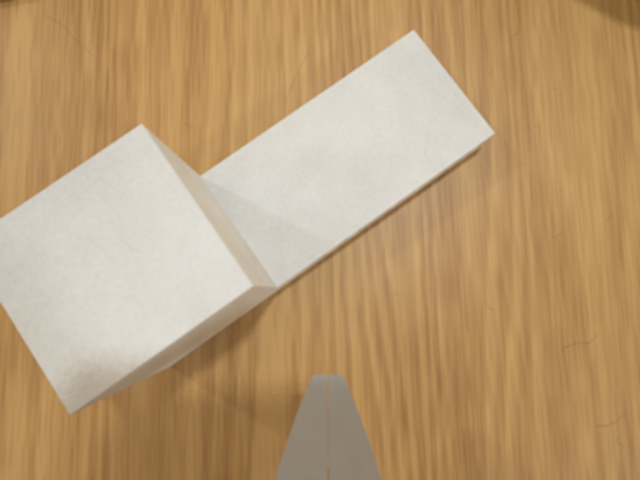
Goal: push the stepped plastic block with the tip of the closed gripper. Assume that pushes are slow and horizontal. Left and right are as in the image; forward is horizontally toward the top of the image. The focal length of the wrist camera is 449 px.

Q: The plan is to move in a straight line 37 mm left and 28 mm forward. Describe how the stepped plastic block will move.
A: It slides, and turns clockwise by about 15° (seen from above).

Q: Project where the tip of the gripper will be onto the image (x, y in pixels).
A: [177, 279]

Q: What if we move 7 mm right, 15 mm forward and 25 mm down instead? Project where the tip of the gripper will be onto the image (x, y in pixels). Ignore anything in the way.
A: [351, 325]

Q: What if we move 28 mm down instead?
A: [328, 377]

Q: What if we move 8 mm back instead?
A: [328, 433]

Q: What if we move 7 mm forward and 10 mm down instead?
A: [327, 361]

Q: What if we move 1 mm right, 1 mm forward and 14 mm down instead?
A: [332, 382]
